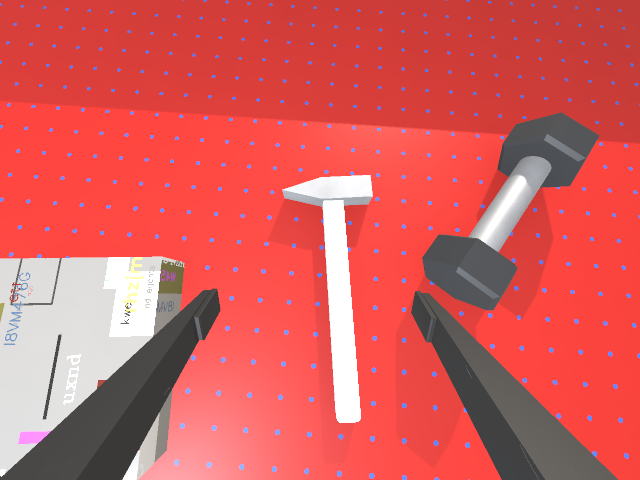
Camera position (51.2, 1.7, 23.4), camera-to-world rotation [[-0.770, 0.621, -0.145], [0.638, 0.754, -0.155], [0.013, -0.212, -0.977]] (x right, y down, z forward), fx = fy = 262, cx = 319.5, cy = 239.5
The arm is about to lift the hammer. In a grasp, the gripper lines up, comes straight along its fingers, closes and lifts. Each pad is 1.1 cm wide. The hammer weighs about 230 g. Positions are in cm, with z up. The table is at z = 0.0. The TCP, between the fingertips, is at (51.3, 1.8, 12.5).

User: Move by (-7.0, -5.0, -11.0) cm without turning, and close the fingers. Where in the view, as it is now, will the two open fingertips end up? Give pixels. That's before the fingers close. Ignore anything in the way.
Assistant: (297, 201) and (385, 203)

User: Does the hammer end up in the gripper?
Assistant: Yes.

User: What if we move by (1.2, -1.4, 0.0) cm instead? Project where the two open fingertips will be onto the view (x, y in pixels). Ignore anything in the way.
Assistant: (176, 292) and (368, 294)

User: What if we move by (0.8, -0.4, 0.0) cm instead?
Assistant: (198, 304) and (393, 306)

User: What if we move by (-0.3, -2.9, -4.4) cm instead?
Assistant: (222, 257) and (356, 259)

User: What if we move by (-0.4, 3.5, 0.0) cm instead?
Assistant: (280, 364) and (482, 366)
